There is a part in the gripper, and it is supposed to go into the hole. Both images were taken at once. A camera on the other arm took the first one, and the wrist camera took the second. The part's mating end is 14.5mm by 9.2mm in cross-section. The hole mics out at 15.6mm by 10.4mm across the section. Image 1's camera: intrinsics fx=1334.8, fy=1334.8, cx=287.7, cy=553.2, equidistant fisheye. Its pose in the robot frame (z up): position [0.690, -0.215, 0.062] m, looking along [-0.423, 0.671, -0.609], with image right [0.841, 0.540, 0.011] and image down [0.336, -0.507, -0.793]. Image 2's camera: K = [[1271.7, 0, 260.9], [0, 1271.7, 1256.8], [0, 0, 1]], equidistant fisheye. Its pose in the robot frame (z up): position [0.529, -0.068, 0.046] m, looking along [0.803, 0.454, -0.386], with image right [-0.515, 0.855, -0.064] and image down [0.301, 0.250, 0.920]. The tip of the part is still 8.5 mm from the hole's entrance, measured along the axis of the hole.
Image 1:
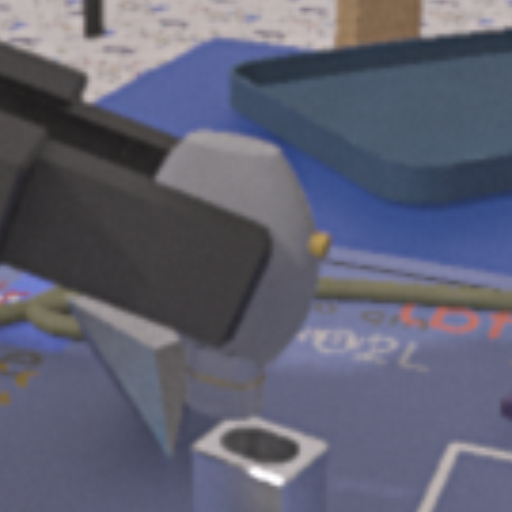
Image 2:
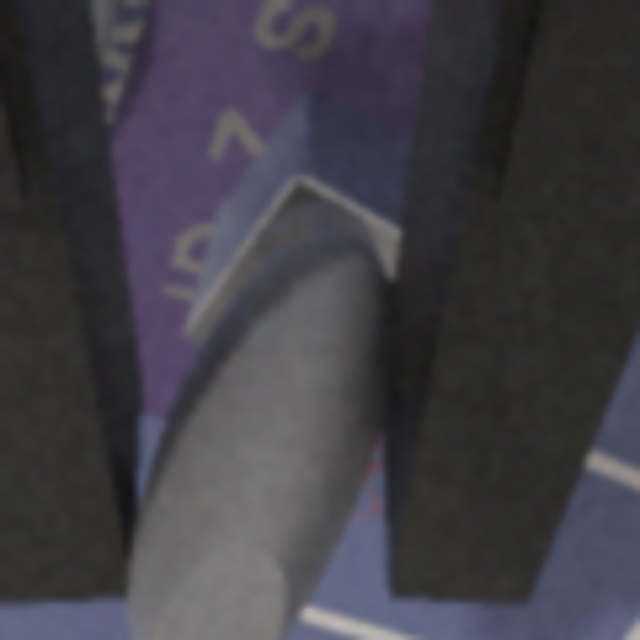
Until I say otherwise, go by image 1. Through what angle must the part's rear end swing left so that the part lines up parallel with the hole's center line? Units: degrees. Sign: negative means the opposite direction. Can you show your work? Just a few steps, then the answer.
Tip at (224, 403)
50 mm back along its center line: (233, 149)
If it were straight, that would be at (220, 140)
The difference has a component of 12.8 px right
At about 6.24 px/mm, that's 12.8 / 6.24 = 2.1 mm
Its rear end leans asin(2.1 / 50) = 2° that way, so its tip points left
Answer: 2
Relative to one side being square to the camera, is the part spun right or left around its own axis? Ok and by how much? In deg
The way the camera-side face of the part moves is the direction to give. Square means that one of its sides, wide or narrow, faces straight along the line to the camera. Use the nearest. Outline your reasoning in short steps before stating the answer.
Across its tip, its midline runs from (190, 393) to (258, 413)
Square to the camera, that would run from (186, 402) to (262, 404)
So it's rolled about 23° left
Answer: Left, 23°
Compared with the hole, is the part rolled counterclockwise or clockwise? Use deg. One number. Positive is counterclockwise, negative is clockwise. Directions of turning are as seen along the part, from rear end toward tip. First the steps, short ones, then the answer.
Across its tip, its midline runs from (190, 393) to (258, 413)
Matched to the hole, that would run from (193, 390) to (255, 416)
So it's rolled about 11° counterclockwise
Answer: 11
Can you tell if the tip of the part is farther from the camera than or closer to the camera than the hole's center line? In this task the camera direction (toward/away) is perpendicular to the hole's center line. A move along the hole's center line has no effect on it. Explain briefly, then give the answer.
Image 1: tip at (224, 403), hole at (259, 445)
Image 2: tip at (310, 270), hole at (308, 296)
Let g be the gap along the axis, d the offset away from image 1's camera, and s the offset to the right in image 1
s ≈ -6.4 mm
In image 1 it looks 7.5 mm out along the axis: 0.84 g + 0.54 d + 0.01 s = 7.5
In image 2 it looks -0.1 mm across the axis (right is positive): 0.99 d + 0.12 s = -0.1
Solving: g = 8.6 mm, d = 0.7 mm
Answer: Farther
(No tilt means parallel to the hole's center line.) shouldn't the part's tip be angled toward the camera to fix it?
yes
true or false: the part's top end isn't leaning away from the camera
true
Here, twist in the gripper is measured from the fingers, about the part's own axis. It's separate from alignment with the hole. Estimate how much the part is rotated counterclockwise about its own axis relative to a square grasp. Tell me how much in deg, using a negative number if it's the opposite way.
-20
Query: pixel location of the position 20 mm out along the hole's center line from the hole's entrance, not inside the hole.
(259, 349)
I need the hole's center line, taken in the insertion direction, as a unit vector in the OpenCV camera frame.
[-0.01, 0.79, 0.61]
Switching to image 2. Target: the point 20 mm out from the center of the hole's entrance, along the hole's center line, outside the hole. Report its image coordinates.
(299, 389)
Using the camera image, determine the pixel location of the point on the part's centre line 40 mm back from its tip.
(240, 530)
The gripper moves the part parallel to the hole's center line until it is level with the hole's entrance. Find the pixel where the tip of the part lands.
(313, 236)
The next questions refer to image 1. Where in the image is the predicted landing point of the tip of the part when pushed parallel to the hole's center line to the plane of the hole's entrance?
(224, 443)
